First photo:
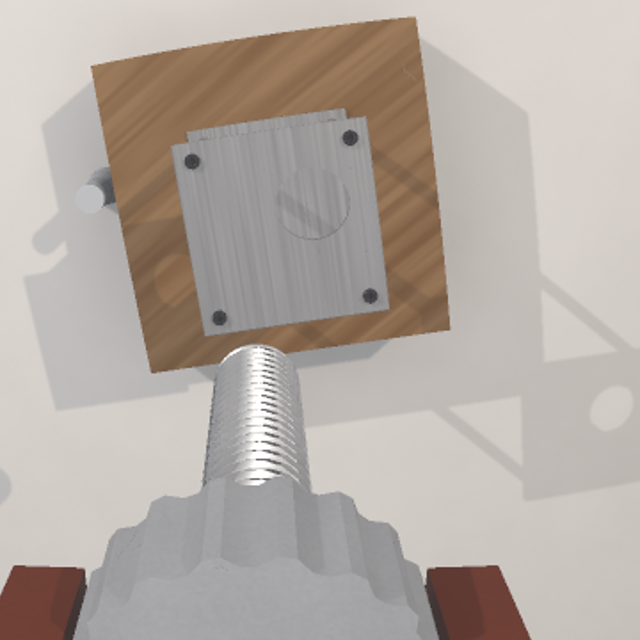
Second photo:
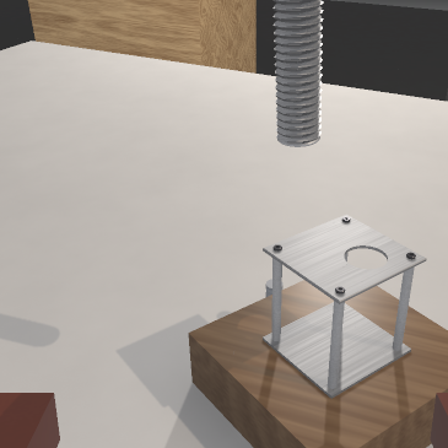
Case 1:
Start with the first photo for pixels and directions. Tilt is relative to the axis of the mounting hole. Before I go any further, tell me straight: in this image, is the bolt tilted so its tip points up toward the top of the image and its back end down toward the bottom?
Yes

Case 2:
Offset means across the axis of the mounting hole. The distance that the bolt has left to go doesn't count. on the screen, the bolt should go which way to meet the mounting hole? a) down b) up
b

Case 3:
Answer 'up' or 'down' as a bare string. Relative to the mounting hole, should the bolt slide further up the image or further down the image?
up

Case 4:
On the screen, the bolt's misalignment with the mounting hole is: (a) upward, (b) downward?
(b) downward

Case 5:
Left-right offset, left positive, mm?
16.4 mm

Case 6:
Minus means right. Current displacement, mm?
16.4 mm
